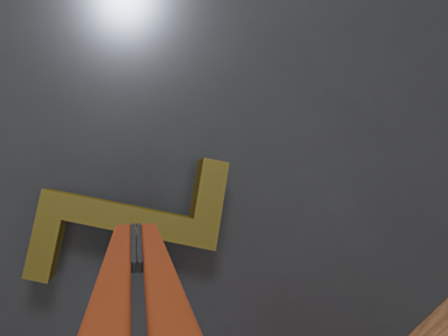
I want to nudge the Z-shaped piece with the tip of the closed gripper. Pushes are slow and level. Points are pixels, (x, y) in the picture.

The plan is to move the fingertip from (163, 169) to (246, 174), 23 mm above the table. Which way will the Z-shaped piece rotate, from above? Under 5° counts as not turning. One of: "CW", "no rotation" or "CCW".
CW
